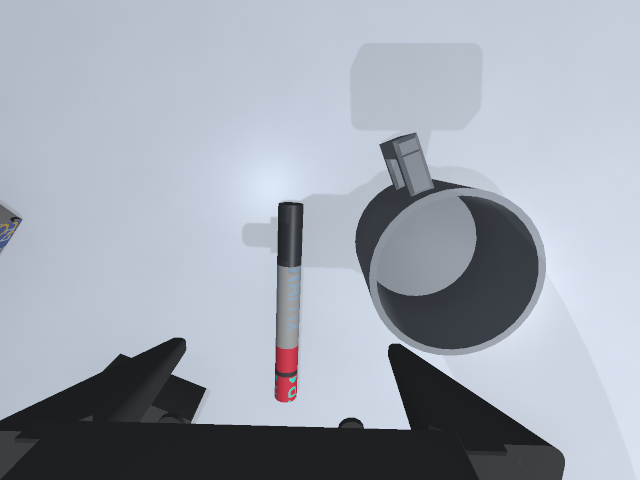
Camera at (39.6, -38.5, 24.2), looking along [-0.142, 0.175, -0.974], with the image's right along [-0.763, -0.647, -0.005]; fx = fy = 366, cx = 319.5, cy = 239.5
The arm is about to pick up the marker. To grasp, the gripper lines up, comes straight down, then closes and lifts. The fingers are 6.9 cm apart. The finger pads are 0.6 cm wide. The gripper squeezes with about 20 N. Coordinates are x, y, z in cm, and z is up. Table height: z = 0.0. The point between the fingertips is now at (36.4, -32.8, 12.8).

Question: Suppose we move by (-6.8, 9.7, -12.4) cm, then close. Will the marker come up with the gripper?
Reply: No

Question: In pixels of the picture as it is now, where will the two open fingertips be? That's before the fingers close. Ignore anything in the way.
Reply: (244, 405) and (337, 407)

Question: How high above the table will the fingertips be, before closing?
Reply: 0.4 cm

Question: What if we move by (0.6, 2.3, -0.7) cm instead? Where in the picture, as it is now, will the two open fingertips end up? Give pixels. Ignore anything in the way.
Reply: (143, 370) and (330, 375)

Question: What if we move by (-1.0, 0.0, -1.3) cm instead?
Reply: (219, 343) and (401, 348)

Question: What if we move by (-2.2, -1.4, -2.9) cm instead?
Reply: (272, 317) and (436, 322)

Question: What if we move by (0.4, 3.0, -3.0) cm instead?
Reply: (163, 352) and (322, 356)
